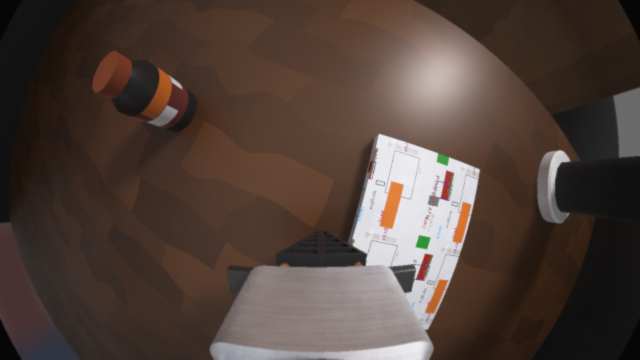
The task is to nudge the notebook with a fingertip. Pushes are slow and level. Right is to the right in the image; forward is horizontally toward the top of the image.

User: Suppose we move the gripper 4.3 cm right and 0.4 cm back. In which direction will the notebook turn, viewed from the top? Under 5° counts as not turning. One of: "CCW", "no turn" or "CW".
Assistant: no turn

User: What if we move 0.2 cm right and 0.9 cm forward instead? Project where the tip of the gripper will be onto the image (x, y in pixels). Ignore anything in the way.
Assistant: [324, 226]

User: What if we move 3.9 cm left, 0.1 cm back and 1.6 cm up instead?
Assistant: [265, 243]

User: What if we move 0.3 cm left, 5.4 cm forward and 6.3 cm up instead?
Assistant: [314, 154]

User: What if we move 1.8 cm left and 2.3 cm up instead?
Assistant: [293, 246]

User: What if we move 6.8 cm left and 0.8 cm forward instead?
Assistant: [233, 224]

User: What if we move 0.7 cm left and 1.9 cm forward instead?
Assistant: [312, 213]
